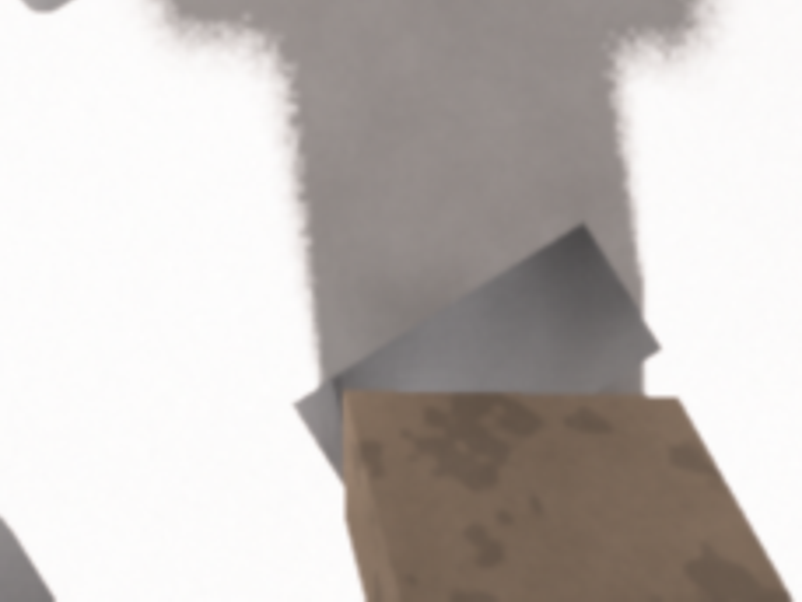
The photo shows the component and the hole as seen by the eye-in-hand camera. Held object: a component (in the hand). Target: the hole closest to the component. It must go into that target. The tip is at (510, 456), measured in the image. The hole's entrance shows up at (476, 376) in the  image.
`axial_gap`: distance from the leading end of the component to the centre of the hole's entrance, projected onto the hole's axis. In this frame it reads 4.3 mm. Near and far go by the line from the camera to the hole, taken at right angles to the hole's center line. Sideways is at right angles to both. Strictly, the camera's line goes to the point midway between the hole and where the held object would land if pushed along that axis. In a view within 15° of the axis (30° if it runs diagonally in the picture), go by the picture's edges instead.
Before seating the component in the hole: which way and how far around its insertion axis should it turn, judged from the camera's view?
counterclockwise 33°
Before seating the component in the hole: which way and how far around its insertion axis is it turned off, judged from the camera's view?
clockwise 33°
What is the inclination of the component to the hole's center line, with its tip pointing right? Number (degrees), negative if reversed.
0
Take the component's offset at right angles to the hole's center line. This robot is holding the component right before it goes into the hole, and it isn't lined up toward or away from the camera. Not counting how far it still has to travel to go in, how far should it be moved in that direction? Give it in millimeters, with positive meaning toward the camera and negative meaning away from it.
+2.0 mm
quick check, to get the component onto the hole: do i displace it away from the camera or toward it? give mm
toward the camera, 2.0 mm
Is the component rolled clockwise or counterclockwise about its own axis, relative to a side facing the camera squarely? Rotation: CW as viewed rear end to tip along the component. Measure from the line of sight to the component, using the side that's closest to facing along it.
clockwise
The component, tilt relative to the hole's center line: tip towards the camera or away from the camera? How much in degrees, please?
0°
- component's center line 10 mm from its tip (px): (565, 593)
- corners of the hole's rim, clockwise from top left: (289, 403), (583, 221), (665, 349), (370, 531)
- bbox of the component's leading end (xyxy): [343, 390, 679, 523]
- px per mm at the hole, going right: 15.8
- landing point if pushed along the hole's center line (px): (491, 406)
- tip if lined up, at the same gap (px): (495, 425)
